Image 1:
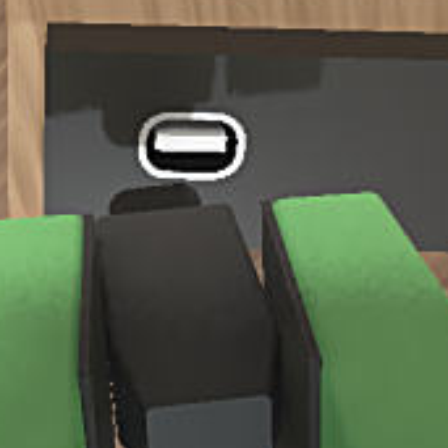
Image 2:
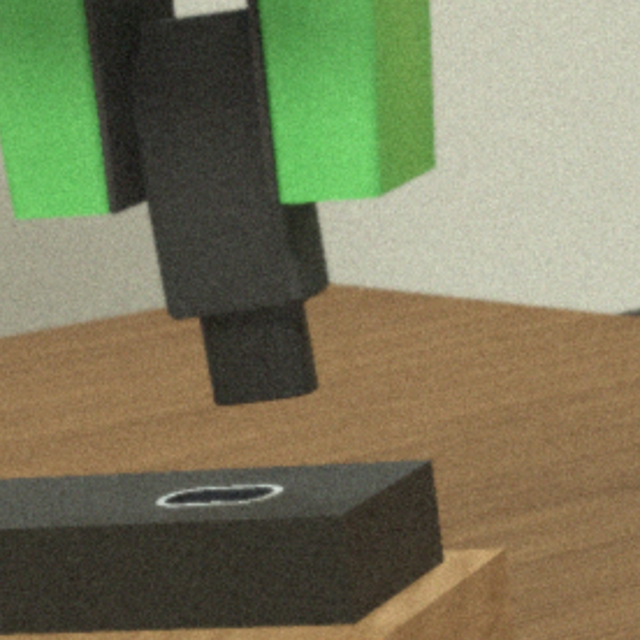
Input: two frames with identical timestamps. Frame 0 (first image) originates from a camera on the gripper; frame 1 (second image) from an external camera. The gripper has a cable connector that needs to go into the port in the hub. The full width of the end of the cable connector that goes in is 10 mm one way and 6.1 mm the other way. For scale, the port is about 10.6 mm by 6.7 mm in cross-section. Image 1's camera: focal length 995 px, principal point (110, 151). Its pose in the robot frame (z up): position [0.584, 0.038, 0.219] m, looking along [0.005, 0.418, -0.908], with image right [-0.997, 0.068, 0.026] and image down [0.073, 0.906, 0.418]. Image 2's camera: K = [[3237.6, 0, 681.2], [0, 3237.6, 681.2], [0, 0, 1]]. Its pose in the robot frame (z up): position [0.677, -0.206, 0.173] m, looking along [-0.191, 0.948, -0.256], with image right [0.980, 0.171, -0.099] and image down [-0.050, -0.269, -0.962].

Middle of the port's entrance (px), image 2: (219, 496)
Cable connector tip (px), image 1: (154, 210)
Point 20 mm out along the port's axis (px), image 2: (190, 289)

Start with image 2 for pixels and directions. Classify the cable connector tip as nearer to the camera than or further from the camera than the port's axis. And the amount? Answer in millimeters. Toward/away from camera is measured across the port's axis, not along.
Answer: Further, 1.5 mm

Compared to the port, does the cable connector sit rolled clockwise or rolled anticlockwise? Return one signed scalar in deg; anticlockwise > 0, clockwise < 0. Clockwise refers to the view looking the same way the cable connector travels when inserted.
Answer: +7

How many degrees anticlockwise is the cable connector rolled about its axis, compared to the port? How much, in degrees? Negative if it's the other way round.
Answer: +7
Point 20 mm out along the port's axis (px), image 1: (212, 231)
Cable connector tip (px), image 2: (267, 397)
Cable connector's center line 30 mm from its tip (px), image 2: (211, 83)

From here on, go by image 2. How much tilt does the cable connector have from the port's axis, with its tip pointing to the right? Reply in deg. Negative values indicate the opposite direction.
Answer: +2

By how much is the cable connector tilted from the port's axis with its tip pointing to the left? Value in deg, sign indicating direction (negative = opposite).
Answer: -2

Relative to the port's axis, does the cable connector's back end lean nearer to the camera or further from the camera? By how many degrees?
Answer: Further, 1°
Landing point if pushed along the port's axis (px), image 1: (149, 174)
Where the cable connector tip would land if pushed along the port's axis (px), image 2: (279, 485)
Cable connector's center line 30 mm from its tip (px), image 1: (197, 386)
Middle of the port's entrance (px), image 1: (191, 146)

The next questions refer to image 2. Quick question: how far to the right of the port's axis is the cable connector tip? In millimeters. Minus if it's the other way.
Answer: +5.8

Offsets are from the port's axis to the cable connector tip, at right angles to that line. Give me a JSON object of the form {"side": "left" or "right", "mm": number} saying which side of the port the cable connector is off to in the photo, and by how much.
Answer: {"side": "right", "mm": 5.8}

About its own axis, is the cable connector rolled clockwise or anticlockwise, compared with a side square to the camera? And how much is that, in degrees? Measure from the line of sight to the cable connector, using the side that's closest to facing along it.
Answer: Clockwise, 18°
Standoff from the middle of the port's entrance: 8.7 mm
